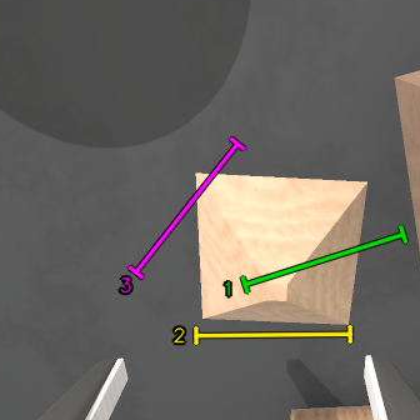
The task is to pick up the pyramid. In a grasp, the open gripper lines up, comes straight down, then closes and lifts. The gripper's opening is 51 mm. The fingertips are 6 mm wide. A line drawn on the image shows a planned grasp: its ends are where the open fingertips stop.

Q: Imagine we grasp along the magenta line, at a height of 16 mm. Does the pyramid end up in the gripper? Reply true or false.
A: false
